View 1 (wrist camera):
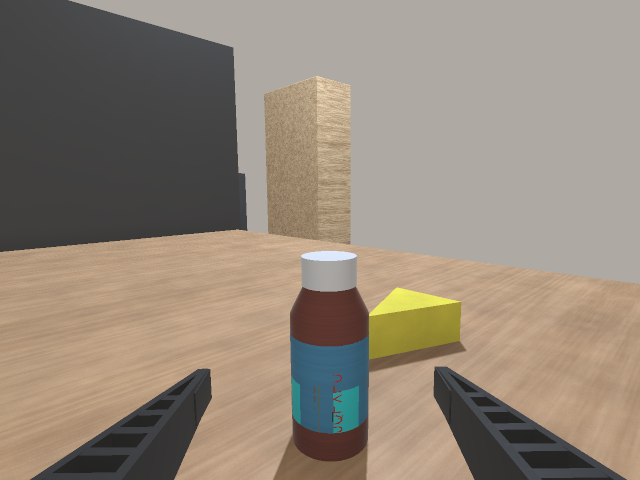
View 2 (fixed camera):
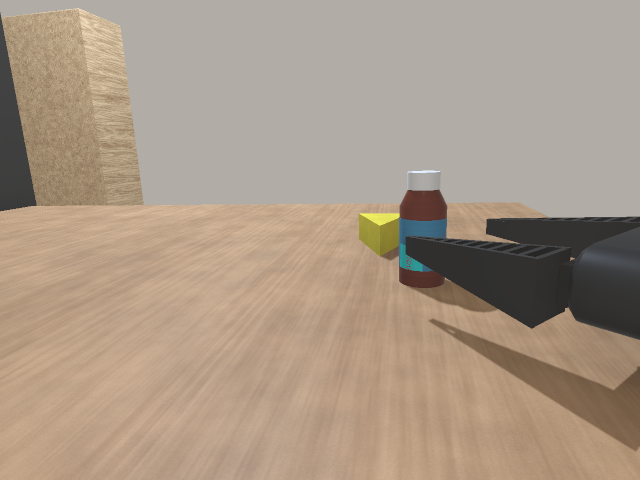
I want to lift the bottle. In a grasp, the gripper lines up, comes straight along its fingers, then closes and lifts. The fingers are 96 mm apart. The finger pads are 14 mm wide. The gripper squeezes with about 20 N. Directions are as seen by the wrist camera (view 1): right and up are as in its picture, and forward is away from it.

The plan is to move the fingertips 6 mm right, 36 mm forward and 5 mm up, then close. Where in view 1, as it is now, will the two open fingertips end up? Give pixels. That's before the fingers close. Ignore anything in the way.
(242, 346) and (424, 345)

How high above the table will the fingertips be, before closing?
49 mm

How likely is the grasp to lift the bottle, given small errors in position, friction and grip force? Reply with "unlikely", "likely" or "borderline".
likely
